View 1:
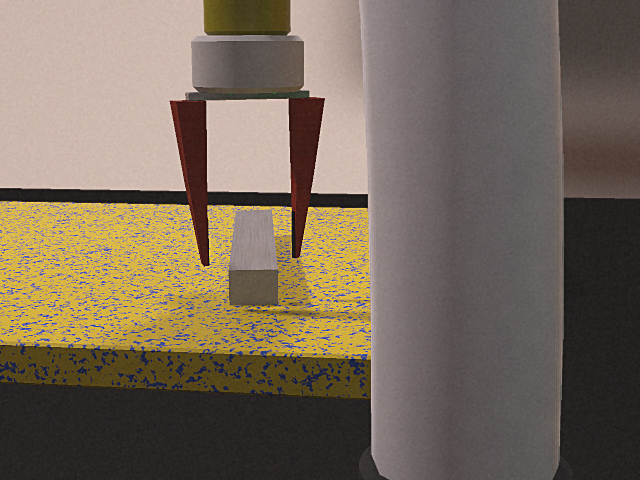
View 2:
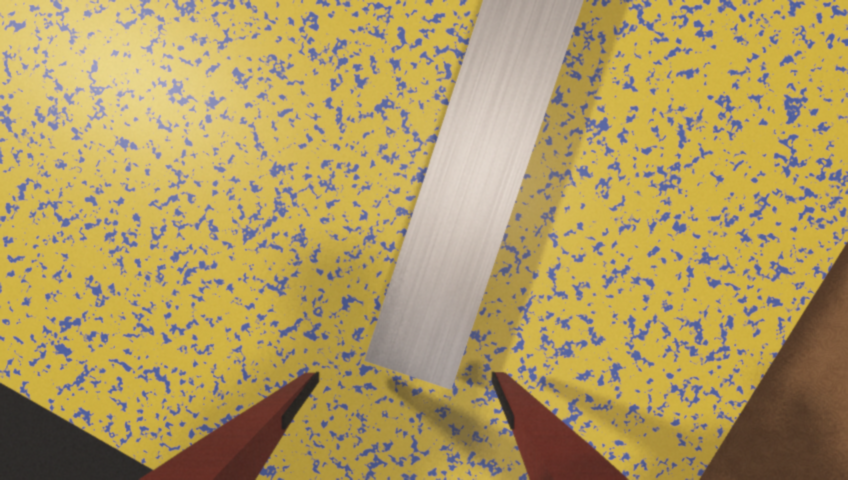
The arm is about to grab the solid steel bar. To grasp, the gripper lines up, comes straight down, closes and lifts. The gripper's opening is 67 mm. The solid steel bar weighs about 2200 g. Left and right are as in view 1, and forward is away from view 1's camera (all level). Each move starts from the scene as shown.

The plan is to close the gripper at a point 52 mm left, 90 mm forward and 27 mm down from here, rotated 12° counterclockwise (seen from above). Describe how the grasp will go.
A finger hits the solid steel bar on the way in.

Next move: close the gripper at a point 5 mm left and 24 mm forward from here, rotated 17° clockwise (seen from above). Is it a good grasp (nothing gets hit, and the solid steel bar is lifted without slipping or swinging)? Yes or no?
No

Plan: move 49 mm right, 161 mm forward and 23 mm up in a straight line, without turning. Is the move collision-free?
Yes.

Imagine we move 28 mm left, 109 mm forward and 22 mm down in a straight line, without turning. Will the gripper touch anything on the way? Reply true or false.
true
